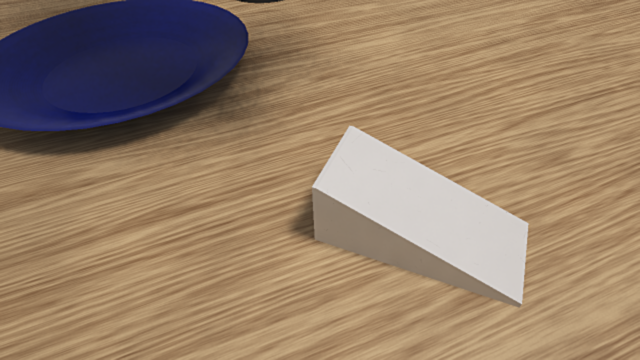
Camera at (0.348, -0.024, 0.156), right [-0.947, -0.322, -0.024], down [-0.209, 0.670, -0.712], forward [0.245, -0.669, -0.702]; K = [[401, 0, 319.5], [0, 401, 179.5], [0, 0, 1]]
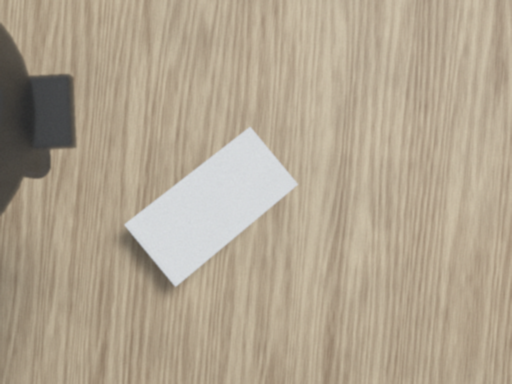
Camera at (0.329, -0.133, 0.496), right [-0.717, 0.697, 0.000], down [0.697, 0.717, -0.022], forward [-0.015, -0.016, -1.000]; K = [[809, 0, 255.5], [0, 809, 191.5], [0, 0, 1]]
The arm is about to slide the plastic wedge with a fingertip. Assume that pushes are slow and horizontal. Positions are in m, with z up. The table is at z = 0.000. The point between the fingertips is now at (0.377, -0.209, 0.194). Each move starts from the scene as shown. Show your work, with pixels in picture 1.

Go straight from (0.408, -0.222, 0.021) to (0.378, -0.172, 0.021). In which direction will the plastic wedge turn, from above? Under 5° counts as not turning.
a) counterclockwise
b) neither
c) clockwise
Center of mass: (397, 208)
Path: (336, 98) to (365, 161)
Looking along the push, its line passes 0.008 m right of the center of mass.
Pushing on the right turns it counterclockwise.
Answer: a

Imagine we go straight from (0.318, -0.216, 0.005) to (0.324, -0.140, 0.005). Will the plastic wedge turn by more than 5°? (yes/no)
Center of mass: (397, 208)
Path: (486, 154) to (464, 259)
Looking along the push, its line passes 0.034 m left of the center of mass.
Pushing on the left turns it clockwise.
Answer: yes

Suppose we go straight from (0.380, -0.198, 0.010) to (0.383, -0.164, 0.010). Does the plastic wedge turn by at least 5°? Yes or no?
Center of mass: (397, 208)
Path: (372, 146) to (351, 186)
Looking along the push, its line passes 0.026 m right of the center of mass.
Pushing on the right turns it counterclockwise.
Answer: Yes

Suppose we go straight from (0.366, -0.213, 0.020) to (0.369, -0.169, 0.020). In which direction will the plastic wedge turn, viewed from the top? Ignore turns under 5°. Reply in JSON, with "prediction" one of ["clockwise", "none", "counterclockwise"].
Center of mass: (397, 208)
Path: (403, 120) to (380, 170)
Looking along the push, its line passes 0.013 m right of the center of mass.
Pushing on the right turns it counterclockwise.
Answer: {"prediction": "counterclockwise"}

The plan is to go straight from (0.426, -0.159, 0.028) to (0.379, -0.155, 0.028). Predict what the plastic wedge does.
Center of mass: (397, 208)
Path: (264, 148) to (353, 172)
Looking along the push, its line passes 0.001 m right of the center of mass.
That leaves almost no lever to turn it.
Answer: It slides along with almost no turn.

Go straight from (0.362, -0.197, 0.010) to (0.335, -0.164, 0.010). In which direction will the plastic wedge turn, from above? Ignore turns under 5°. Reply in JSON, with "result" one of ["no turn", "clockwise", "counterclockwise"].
Center of mass: (397, 208)
Path: (404, 152) to (447, 206)
Looking along the push, its line passes 0.024 m left of the center of mass.
Pushing on the left turns it clockwise.
Answer: {"result": "clockwise"}

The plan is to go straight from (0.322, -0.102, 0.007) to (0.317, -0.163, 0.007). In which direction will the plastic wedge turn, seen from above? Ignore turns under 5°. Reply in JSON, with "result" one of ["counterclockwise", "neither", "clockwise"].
Center of mass: (397, 208)
Path: (462, 339) to (484, 221)
Looking along the push, its line passes 0.039 m right of the center of mass.
Pushing on the right turns it counterclockwise.
Answer: {"result": "counterclockwise"}
